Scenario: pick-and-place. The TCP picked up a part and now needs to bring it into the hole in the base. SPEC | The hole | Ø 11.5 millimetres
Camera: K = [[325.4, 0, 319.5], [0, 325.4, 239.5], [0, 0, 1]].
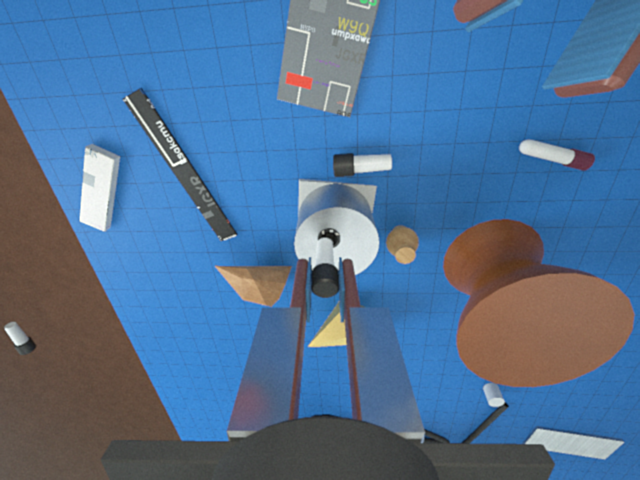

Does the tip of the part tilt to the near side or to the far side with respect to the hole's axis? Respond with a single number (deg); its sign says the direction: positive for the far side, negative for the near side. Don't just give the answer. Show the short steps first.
Tip at (324, 244)
30 mm back along its center line: (325, 278)
If it were straight, that would be at (324, 272)
The difference has a component of 6.3 px to the far side
At about 1.41 px/mm, that's 6.3 / 1.41 = 4.5 mm
Its tail end leans asin(4.5 / 30) = 9° that way, so its tip points to the near side
Final answer: -9

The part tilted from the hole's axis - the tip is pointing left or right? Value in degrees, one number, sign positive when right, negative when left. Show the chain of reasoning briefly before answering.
Tip at (324, 244)
30 mm back along its center line: (325, 278)
If it were straight, that would be at (324, 272)
The difference has a component of 0.1 px right
At about 1.77 px/mm, that's 0.1 / 1.77 = 0.1 mm
Its tail end leans asin(0.1 / 30) = 0° that way
Final answer: 0
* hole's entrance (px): (329, 239)
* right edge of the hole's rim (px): (337, 239)
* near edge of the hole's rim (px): (329, 231)
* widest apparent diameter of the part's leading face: 16 px
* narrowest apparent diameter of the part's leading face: 12 px
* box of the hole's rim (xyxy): [320, 231, 337, 246]
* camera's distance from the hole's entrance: 21.3 cm
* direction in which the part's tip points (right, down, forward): [0.00, -0.64, 0.77]
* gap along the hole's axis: 6.1 mm
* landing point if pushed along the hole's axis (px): (324, 239)
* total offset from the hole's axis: 2.8 mm
